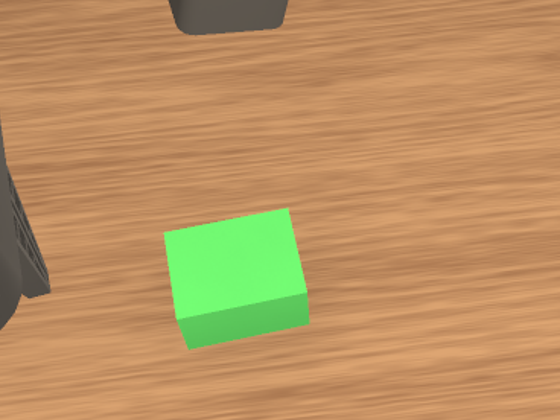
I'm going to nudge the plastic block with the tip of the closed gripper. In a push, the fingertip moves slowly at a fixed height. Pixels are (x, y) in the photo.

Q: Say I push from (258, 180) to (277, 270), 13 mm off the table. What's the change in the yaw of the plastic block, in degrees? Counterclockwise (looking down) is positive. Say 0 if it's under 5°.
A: -37

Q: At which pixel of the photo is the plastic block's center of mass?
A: (238, 279)

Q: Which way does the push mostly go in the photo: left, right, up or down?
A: down
